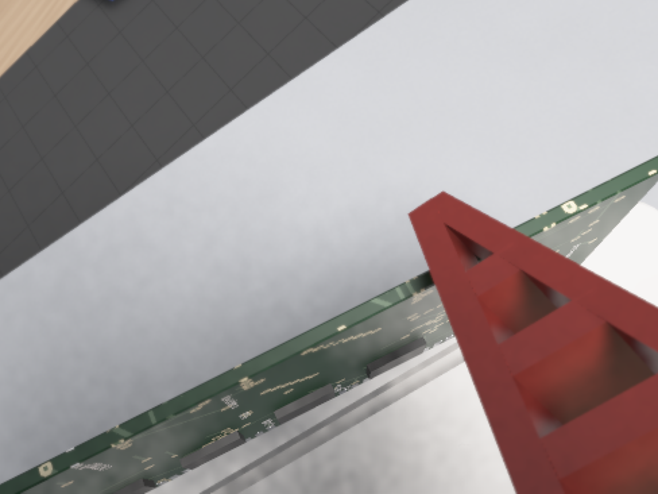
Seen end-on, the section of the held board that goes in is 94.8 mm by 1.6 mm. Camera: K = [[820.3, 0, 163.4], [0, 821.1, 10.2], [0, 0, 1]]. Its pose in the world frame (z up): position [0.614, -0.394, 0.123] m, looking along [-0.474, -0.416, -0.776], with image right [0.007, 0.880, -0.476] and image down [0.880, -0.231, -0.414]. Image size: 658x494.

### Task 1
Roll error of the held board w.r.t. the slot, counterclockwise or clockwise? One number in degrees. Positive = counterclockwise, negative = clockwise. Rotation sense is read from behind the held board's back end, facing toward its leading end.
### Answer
-1.0

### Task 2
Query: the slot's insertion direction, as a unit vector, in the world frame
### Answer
[0.00, 0.00, -1.00]

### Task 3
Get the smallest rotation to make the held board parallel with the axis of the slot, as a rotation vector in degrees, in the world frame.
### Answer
[17, 3, 0]

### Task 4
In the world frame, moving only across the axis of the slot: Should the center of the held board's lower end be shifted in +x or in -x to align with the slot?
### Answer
+x

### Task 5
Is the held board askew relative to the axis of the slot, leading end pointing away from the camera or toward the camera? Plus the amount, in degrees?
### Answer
away, 17.1 degrees

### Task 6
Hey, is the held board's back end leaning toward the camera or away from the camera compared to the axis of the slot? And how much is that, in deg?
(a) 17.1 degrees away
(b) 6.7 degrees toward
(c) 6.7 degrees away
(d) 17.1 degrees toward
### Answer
d

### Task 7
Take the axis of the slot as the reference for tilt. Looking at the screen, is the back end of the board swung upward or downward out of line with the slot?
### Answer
upward

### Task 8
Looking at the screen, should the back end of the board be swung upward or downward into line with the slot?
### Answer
downward

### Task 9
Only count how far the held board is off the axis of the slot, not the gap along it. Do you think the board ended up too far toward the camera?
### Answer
No

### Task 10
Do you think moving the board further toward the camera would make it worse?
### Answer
No
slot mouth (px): [338, 423]
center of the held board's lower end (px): [290, 413]
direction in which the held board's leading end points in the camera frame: [0.19, 0.51, 0.84]
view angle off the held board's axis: 6.1 degrees
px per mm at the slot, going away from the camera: 5.7
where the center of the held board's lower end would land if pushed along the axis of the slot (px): [334, 417]
